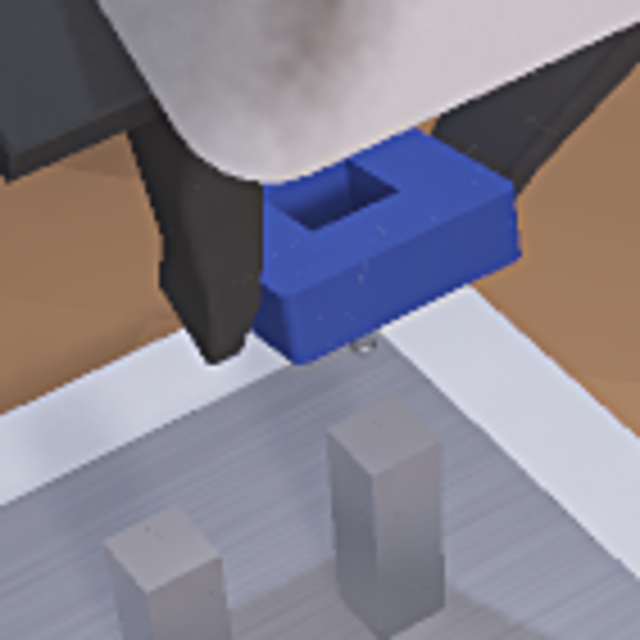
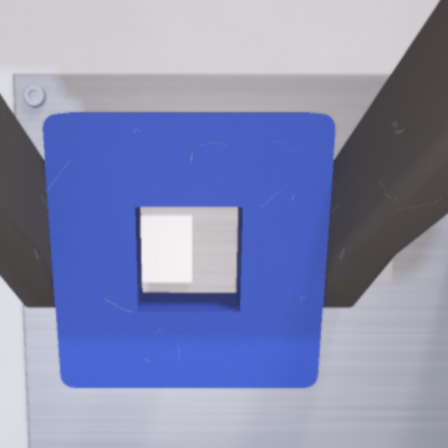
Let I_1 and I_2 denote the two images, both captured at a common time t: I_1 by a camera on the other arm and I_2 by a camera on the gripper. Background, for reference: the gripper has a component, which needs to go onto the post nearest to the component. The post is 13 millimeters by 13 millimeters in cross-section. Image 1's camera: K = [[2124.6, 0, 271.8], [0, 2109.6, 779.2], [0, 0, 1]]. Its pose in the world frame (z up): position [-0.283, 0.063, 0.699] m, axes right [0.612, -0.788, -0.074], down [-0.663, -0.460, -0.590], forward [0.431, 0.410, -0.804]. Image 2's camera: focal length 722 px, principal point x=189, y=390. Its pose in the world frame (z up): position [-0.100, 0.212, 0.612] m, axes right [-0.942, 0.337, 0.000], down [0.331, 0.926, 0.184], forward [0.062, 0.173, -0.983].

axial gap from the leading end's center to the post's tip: 37 mm
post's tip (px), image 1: x=383, y=434
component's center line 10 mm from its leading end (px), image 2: x=189, y=259
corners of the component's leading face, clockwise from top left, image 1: x=164, y=268, x=378, y=168, x=526, y=257, x=298, y=369
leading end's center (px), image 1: x=340, y=263
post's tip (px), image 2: x=159, y=249
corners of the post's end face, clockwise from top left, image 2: x=126, y=215, x=191, y=215, x=191, y=281, x=127, y=281
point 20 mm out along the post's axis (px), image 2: x=154, y=248
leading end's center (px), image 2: x=189, y=245
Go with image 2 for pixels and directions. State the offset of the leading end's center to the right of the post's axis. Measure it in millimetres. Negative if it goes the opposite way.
6
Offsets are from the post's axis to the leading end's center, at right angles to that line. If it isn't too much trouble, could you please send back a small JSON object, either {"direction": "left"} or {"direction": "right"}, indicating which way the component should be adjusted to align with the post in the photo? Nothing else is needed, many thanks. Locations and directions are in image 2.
{"direction": "left"}
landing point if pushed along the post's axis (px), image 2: x=189, y=248
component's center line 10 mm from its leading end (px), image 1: x=329, y=199
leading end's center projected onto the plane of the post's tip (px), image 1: x=352, y=451
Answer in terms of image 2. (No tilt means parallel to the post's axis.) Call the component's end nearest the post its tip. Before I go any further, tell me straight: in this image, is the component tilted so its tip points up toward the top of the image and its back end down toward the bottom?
Yes
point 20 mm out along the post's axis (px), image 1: x=379, y=336
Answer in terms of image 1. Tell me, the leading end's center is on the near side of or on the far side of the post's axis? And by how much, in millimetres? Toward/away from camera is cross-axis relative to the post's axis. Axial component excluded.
3 mm to the near side
